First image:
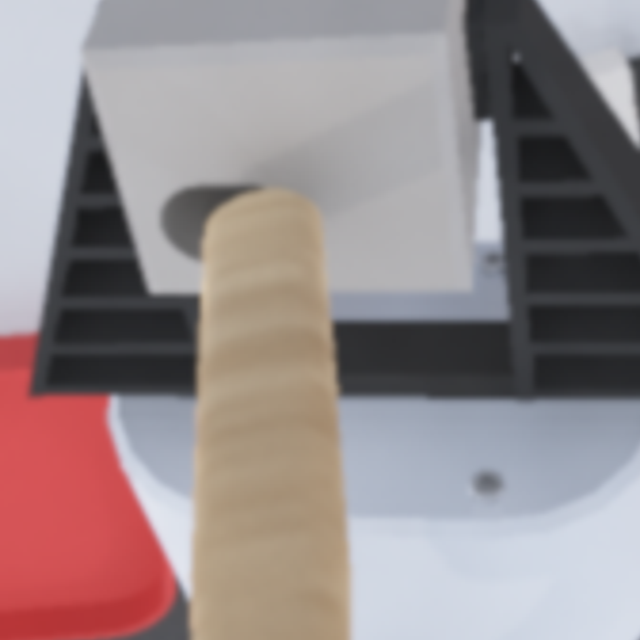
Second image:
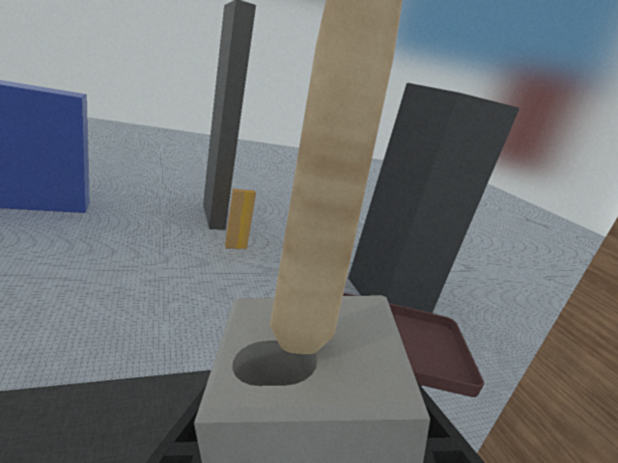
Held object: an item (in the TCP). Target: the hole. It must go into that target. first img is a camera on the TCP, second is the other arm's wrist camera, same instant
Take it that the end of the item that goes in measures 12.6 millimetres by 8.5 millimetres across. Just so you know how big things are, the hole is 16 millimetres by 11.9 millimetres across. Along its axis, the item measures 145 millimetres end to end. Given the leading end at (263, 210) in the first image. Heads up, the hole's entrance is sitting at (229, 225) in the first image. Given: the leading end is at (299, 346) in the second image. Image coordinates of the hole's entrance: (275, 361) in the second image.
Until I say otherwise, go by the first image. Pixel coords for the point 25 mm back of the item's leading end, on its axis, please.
(266, 349)

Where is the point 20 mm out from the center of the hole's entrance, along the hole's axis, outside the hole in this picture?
(195, 357)

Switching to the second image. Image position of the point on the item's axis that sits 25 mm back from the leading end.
(322, 223)

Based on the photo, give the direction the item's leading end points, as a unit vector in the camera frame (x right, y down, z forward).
[-0.17, 0.95, 0.25]

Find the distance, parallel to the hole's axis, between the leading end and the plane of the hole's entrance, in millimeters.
1 mm

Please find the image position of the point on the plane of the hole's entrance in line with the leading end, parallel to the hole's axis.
(299, 350)

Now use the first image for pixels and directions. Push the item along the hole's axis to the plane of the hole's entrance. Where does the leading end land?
(264, 204)

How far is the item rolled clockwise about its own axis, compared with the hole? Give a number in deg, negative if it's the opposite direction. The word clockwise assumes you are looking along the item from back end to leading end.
-6

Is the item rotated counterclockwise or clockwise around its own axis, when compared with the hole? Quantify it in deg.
6° counterclockwise

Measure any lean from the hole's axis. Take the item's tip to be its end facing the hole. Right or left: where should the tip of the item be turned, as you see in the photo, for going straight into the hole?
right

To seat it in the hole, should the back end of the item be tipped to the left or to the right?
left

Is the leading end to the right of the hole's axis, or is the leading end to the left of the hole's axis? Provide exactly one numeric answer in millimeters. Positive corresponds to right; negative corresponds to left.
3

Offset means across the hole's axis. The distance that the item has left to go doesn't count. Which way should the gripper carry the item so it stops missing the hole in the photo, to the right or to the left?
It should carry it to the left.

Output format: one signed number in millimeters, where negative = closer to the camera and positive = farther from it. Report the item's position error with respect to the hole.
-4

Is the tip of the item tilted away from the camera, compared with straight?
Yes

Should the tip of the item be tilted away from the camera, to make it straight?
No

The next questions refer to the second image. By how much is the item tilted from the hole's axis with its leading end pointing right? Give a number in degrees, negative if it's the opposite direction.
-12

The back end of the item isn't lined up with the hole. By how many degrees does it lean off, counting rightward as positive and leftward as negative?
+12°
